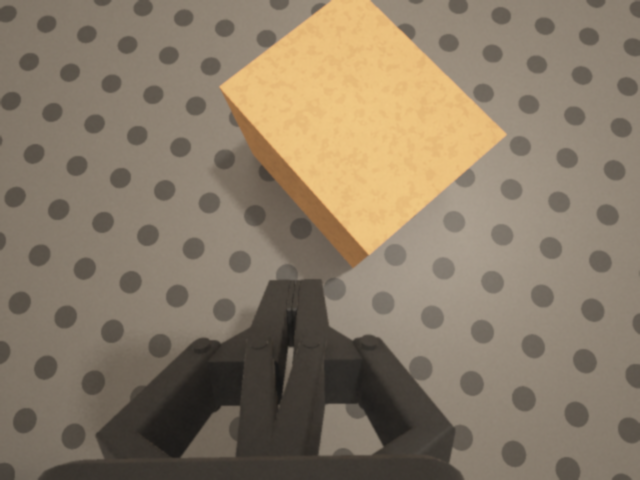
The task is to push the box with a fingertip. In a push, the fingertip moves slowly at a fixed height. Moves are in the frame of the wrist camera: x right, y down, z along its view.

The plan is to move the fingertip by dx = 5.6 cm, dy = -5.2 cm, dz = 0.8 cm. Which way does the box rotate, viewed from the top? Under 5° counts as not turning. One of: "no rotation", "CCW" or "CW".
CCW

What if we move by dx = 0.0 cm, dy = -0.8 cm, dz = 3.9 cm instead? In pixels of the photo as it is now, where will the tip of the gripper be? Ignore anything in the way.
[301, 268]

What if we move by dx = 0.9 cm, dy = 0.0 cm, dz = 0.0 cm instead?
[321, 297]

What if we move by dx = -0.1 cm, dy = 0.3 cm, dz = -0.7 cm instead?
[292, 309]

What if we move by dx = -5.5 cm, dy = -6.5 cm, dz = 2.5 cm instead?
[177, 143]
